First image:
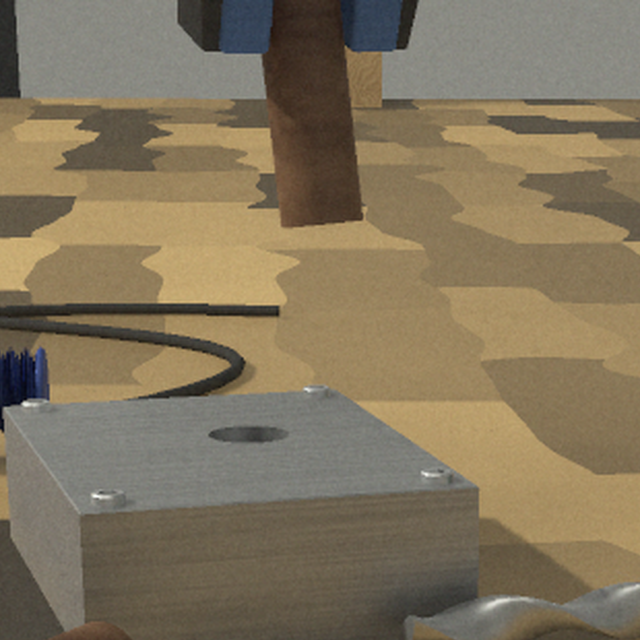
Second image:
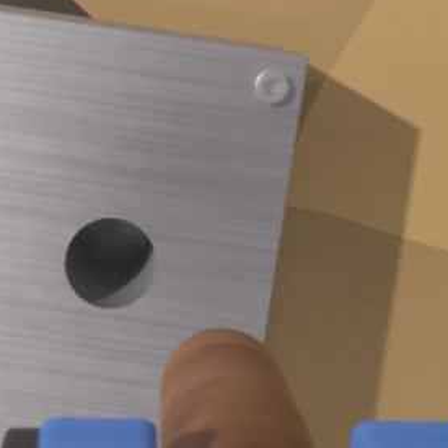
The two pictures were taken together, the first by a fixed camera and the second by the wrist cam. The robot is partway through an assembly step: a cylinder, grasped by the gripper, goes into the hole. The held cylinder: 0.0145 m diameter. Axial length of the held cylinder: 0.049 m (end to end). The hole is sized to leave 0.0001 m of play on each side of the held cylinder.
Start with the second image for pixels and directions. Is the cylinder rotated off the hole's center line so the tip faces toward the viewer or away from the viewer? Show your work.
If it were straight, the cylinder would be seen about 27° from end-on
It's seen about 18° from end-on
Its back end leans 27 - 18 = 9° toward the viewer, so its tip points away from the viewer
=> away

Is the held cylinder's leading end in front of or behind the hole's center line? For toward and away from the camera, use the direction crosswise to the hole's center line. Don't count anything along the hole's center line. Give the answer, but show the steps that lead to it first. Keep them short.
The second image: tip at x=222, y=392, hole at x=110, y=263
The first image: tip at x=322, y=224, hole at x=249, y=434
Let g be the gap along the axis, d the offset away from the second image's camera, and s the offset to the right in the second image
s ≈ 12.9 mm
In the second image it looks 14.1 mm out along the axis: 0.31 g + 0.94 d - 0.14 s = 14.1
In the first image it looks 36.5 mm out along the axis: 0.98 g - 0.18 d + 0.1 s = 36.5
Solving: g = 36.8 mm, d = 4.8 mm
=> behind

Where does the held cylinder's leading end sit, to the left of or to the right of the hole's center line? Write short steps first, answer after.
Tip at x=222, y=392, hole at x=110, y=263
Gap along the axis ≈ 36.8 mm
Pushed straight in, it lands at x=193, y=282
Its miss has a component of 80.2 px to the right
Scale that way ≈ 6.21 px/mm
Offset = 80.2 / 6.21 = 12.9 mm
=> right

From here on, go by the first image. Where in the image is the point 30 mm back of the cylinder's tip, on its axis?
x=302, y=46

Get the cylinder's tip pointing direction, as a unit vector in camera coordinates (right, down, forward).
[0.10, 0.97, 0.24]

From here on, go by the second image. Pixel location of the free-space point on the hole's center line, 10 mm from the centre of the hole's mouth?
x=109, y=285

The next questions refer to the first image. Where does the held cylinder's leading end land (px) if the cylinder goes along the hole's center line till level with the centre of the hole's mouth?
x=325, y=431

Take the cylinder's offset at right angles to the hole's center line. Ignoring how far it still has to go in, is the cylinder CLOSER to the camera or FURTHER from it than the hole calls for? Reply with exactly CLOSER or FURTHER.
FURTHER

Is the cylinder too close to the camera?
No.
